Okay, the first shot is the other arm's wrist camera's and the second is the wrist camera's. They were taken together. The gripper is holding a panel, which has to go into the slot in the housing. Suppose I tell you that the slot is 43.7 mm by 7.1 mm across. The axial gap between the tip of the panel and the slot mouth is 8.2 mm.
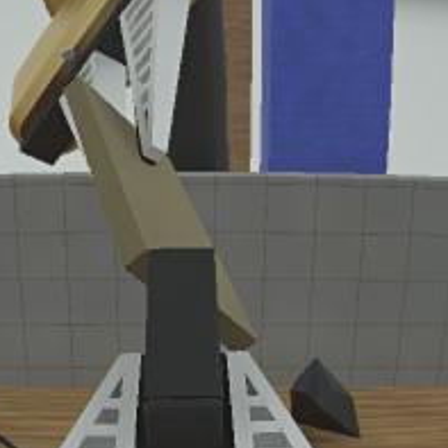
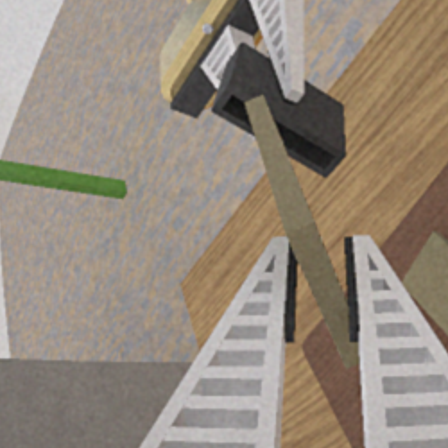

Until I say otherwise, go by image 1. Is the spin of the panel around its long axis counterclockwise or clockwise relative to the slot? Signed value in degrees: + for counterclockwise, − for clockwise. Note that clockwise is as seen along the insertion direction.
-36
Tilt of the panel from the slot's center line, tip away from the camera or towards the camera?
towards
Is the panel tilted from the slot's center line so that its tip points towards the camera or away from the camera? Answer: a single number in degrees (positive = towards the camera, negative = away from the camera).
5
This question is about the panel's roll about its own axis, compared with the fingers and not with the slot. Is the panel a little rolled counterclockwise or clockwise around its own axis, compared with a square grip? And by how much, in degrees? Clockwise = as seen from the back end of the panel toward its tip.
18° counterclockwise
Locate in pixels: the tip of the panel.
(196, 307)
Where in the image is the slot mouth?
(183, 331)
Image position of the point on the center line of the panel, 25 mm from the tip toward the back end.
(168, 241)
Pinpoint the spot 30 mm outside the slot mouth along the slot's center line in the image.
(182, 237)
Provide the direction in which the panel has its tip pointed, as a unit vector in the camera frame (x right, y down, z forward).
[0.24, 0.65, -0.72]
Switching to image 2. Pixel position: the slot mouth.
(279, 133)
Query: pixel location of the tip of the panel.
(276, 153)
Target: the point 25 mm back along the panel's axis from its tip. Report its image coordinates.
(288, 184)
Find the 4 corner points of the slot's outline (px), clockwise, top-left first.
(231, 94), (336, 156), (324, 170), (221, 109)
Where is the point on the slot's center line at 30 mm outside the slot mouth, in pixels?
(273, 183)
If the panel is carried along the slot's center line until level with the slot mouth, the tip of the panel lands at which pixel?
(278, 140)
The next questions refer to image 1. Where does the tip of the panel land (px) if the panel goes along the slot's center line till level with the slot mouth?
(197, 335)
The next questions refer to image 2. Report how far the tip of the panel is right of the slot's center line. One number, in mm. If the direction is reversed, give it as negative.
0
